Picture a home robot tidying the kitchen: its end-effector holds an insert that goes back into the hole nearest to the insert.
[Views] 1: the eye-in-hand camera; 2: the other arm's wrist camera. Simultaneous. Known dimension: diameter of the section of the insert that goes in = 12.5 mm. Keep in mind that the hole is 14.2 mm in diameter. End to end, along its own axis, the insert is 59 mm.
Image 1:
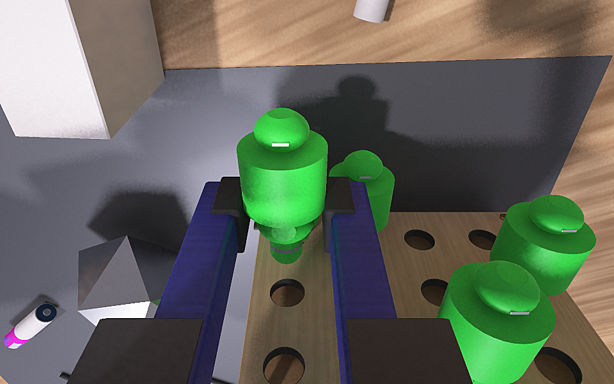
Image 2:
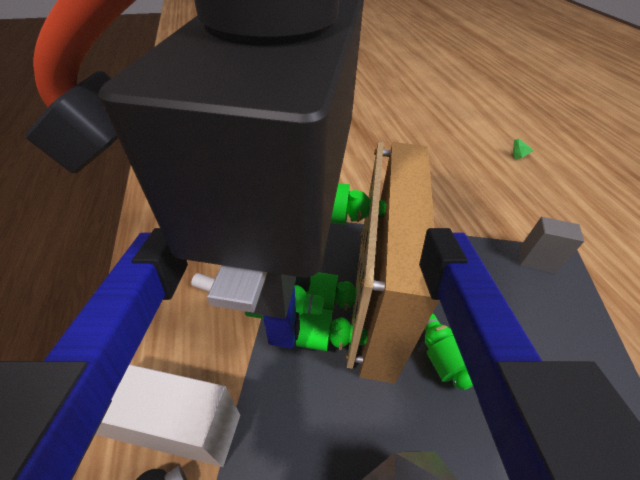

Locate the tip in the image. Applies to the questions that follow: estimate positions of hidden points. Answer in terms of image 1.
(286, 254)

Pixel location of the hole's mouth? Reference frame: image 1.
(287, 292)

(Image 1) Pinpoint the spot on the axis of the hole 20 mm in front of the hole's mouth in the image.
(285, 259)

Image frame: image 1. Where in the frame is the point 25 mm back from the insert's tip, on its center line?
(284, 204)

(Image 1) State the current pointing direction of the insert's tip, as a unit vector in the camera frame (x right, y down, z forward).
[0.00, 0.81, 0.58]

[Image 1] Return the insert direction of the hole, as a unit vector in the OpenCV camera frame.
[0.00, 0.81, 0.58]

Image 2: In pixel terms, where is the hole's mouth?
(356, 311)

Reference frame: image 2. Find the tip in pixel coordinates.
(322, 305)

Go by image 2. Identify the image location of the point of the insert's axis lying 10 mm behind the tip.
(307, 303)

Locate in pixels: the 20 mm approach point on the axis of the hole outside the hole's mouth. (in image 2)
(325, 306)

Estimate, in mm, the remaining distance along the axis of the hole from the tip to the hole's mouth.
22 mm

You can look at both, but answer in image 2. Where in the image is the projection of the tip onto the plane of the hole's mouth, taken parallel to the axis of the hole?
(356, 311)

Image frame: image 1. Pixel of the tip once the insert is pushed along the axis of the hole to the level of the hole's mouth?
(288, 291)

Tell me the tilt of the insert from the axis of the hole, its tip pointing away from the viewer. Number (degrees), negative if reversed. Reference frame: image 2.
0

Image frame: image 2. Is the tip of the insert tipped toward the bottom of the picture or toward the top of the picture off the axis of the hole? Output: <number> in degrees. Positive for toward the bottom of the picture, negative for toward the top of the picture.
0
